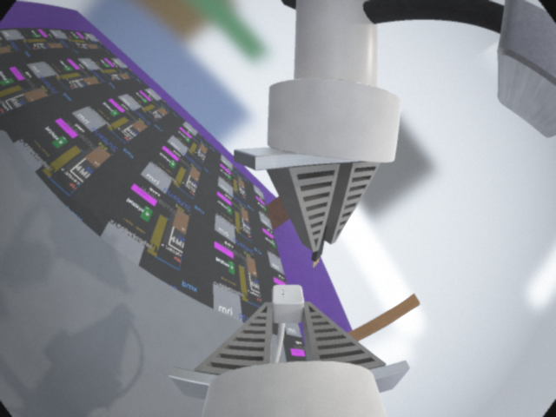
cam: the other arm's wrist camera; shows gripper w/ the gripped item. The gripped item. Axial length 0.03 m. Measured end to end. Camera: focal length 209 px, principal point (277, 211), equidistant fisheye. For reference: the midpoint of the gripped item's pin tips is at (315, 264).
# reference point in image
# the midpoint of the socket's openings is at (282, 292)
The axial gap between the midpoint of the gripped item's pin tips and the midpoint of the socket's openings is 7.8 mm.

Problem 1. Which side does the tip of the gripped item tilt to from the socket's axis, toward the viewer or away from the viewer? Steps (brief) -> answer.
If it were straight, the gripped item would be seen about 62° from end-on
It's seen about 52° from end-on
Its tail end leans 62 - 52 = 10° toward the viewer, so its tip points away from the viewer
Answer: away
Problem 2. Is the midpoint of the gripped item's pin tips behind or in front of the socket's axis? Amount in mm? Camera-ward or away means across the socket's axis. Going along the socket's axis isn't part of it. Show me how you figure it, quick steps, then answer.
Tip at (315, 264), socket at (282, 292)
Gap along the axis ≈ 7.8 mm
Pushed straight in, it lands at (314, 273)
Its miss has a component of 20.6 px away from the viewer
Scale that way ≈ 0.8 px/mm
Offset = 20.6 / 0.8 = 25.8 mm
Answer: 25.8 mm behind
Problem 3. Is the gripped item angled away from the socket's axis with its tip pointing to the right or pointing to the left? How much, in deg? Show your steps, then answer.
Tip at (315, 264)
10 mm back along its center line: (317, 253)
If it were straight, that would be at (316, 251)
The difference has a component of 0.9 px to the right
At about 1.43 px/mm, that's 0.9 / 1.43 = 0.6 mm
Its tail end leans asin(0.6 / 10) = 3° that way, so its tip points to the left
Answer: 3 degrees left
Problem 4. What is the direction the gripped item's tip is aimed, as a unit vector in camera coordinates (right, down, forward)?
[-0.04, 0.91, 0.41]
